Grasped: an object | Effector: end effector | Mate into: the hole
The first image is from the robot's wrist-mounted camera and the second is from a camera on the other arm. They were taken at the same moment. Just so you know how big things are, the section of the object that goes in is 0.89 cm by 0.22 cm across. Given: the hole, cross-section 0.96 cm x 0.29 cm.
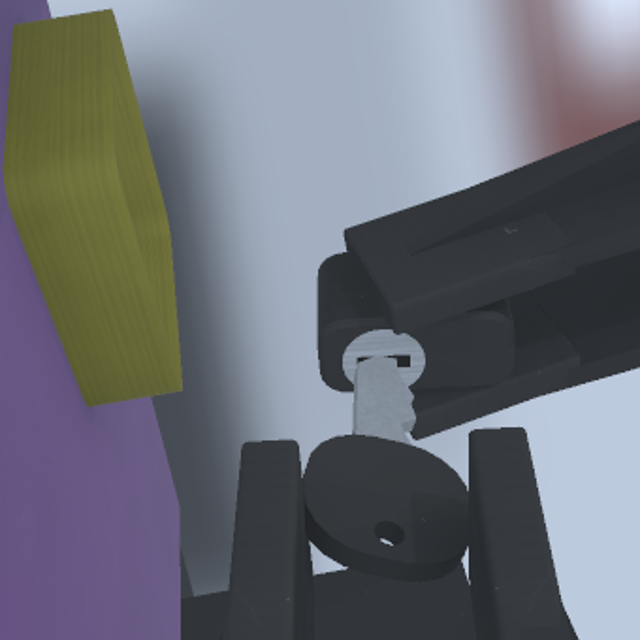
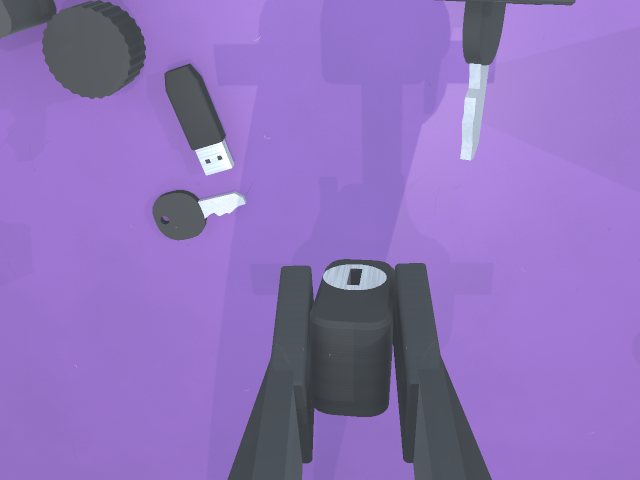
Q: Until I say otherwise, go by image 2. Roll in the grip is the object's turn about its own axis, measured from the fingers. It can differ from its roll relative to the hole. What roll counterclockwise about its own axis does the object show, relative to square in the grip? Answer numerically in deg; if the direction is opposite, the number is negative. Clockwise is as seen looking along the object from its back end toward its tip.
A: -18

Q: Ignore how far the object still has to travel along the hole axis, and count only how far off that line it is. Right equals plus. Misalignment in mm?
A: 24 mm

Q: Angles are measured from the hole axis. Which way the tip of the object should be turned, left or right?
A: It should be turned to the right.

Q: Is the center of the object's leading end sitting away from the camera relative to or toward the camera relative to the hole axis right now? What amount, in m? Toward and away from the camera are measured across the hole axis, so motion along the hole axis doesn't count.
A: 0.000 m

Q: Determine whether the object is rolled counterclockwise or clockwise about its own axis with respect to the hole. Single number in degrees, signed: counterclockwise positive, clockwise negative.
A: -18

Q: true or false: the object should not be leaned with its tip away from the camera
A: false

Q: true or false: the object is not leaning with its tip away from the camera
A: true
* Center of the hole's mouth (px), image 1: (383, 361)
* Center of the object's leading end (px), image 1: (385, 362)
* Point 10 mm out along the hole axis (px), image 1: (386, 398)
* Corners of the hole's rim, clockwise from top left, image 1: (356, 357), (410, 354), (410, 366), (357, 369)
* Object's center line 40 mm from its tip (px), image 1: (386, 559)
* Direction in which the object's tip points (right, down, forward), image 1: [0.03, -0.58, 0.82]
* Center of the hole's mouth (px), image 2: (354, 276)
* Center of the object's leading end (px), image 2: (466, 158)
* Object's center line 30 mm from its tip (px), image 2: (486, 9)
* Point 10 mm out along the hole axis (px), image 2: (355, 236)
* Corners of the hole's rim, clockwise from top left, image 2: (350, 268), (362, 268), (359, 285), (346, 284)
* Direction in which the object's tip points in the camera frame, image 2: [-0.05, 0.95, 0.32]
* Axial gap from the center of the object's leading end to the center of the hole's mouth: 0.029 m
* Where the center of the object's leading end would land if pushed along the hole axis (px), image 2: (457, 281)
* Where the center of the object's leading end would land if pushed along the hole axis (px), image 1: (378, 253)

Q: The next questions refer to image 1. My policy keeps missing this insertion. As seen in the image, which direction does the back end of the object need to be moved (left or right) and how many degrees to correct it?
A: Right, 2 degrees
